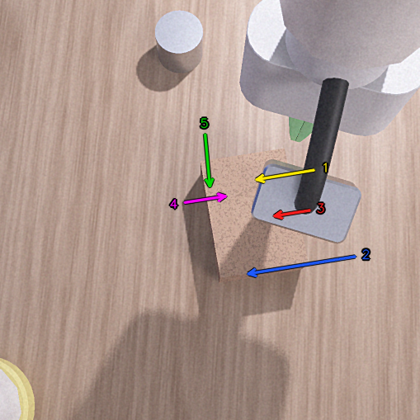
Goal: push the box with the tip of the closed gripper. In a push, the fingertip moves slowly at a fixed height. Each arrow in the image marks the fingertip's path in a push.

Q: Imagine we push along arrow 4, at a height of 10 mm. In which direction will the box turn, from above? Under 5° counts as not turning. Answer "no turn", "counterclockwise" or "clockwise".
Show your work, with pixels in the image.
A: The push goes from (184, 202) to (225, 196).
In the image, it goes mostly right.
The center of mass is at (251, 216).
The push's line passes above the center of mass.
Pushing right, above the center of mass, turns it clockwise.
Answer: clockwise
